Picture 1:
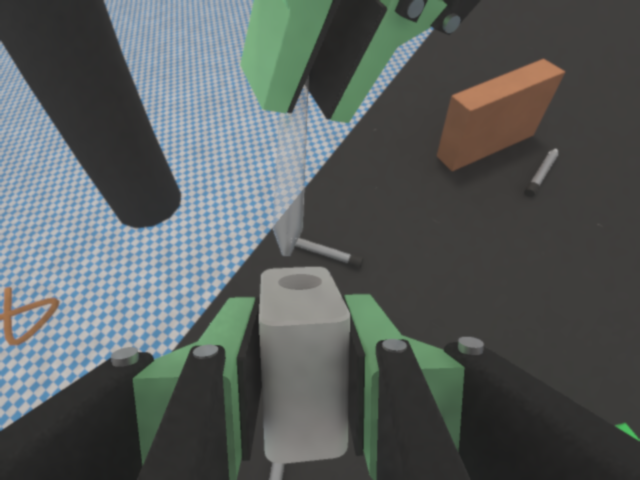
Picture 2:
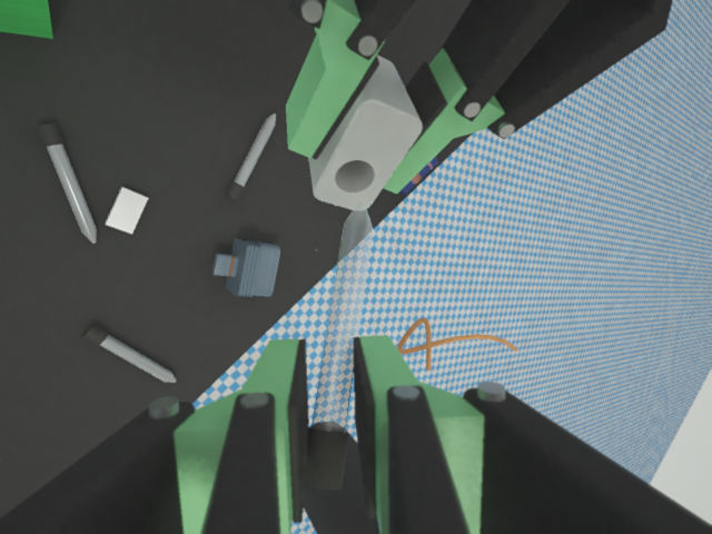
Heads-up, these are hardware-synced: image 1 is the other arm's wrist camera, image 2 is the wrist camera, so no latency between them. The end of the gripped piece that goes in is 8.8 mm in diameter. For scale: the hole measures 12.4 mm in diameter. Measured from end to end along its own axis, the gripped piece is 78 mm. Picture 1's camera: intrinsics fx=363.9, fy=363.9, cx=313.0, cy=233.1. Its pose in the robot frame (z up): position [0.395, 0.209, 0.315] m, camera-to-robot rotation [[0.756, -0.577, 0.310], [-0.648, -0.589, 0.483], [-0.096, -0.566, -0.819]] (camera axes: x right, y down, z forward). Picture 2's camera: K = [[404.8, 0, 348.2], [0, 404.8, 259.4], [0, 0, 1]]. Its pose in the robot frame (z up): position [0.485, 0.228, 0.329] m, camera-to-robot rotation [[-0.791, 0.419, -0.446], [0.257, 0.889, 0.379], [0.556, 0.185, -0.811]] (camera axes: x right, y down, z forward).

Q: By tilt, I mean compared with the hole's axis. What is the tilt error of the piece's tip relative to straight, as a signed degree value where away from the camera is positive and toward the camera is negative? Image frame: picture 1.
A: -25.3°
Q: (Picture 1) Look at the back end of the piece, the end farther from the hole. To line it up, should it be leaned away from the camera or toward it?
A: Toward it
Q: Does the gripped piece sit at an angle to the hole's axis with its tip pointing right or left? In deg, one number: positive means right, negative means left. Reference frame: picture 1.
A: -3.7
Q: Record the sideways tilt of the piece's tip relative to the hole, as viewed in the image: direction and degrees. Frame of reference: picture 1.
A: Left, 3.7°
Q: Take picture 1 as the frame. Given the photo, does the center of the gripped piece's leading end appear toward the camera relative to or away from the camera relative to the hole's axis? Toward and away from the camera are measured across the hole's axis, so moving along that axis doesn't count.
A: Away
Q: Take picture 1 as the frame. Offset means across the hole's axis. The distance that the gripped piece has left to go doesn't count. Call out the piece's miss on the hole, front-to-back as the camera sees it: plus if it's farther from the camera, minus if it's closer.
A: +4.2 mm
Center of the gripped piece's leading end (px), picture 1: (286, 255)
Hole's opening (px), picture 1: (300, 281)
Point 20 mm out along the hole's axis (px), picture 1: (299, 211)
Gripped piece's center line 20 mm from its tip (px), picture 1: (289, 189)
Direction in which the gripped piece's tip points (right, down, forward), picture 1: [-0.03, 0.98, -0.21]
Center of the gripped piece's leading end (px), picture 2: (361, 204)
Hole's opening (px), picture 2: (354, 177)
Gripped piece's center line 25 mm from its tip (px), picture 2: (350, 280)
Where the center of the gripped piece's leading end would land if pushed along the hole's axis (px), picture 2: (358, 190)
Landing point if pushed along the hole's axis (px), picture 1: (286, 276)
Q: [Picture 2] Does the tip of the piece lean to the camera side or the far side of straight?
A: It leans to the camera side, by 16.6°.
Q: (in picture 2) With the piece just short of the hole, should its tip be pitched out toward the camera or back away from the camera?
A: Back away from the camera
